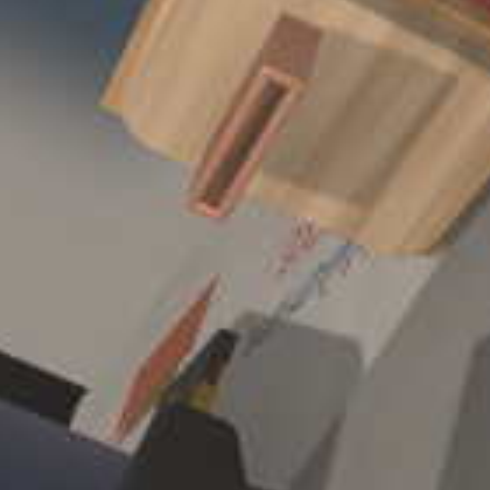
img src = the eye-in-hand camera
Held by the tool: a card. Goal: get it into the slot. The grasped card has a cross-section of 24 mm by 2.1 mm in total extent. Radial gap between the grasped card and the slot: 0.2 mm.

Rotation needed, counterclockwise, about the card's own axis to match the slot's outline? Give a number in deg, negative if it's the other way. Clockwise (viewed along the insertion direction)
0.0

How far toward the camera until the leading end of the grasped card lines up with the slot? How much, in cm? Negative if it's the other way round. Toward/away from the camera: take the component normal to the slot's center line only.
-0.3

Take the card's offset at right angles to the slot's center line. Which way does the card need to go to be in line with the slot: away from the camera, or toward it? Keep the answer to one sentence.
It needs to go away from the camera.

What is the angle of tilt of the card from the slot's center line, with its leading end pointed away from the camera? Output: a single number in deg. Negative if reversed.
-17.6

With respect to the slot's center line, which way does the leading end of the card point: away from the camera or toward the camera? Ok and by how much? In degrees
17.6 deg toward

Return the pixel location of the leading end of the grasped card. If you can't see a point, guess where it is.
(197, 366)

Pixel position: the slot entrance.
(242, 151)

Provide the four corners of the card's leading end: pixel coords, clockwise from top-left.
(221, 325), (239, 334), (177, 401), (161, 393)

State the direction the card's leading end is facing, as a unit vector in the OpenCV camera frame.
[0.29, -0.85, 0.43]

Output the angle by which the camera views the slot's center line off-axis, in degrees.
39.3

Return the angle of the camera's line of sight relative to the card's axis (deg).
67.1

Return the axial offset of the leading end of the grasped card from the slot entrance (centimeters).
4.2

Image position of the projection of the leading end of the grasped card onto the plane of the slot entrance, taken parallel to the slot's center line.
(263, 138)

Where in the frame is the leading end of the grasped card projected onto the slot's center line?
(172, 378)
